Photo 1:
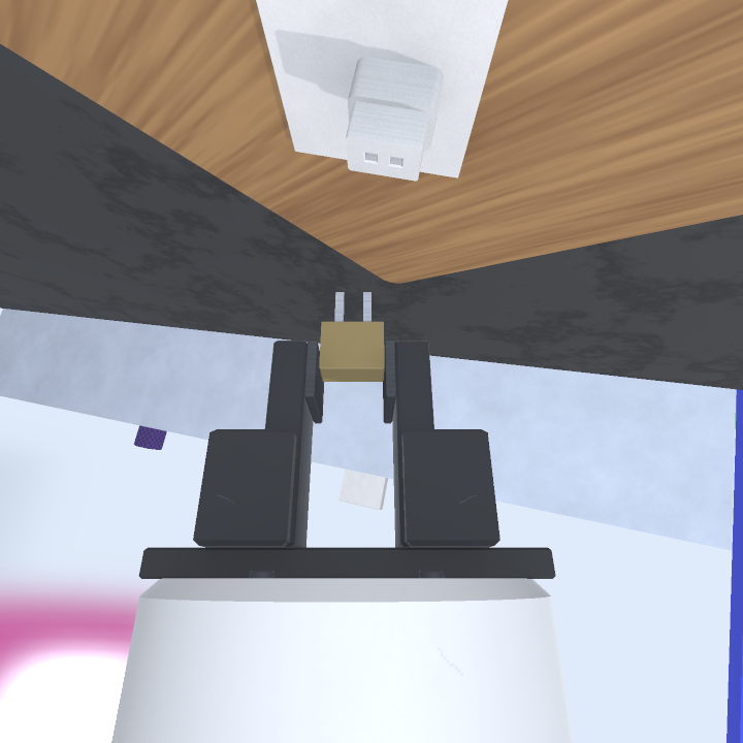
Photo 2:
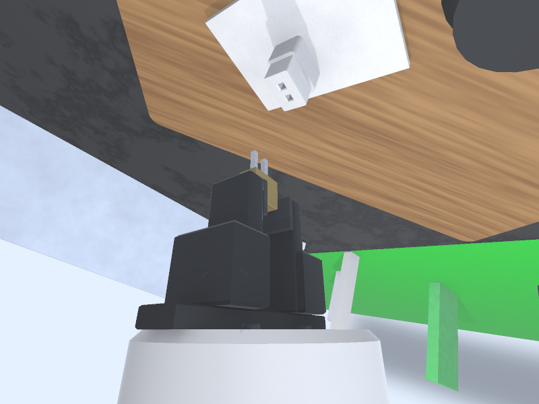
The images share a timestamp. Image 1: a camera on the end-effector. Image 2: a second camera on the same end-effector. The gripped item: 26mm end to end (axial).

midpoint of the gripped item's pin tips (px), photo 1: [353, 294]
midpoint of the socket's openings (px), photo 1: [383, 160]
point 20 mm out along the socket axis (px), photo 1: [370, 216]
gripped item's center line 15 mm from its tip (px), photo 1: [352, 339]
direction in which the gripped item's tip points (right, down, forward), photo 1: [0.00, -0.91, 0.43]
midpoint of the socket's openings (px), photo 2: [285, 92]
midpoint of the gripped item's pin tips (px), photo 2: [259, 156]
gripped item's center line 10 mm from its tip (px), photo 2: [259, 174]
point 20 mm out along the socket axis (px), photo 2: [274, 118]
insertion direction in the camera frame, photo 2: [0.29, -0.85, 0.44]
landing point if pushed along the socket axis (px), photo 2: [284, 92]
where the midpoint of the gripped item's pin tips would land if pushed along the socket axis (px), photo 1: [383, 160]

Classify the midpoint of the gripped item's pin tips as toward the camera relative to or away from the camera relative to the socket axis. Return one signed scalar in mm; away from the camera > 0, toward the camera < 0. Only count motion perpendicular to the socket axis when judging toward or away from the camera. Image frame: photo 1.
0.2

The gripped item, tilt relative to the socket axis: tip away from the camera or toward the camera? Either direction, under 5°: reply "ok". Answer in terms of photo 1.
away

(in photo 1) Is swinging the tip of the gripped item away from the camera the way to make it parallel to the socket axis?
no

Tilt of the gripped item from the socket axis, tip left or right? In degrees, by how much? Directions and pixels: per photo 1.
9° left

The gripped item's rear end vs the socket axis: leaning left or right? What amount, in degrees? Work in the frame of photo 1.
9° right
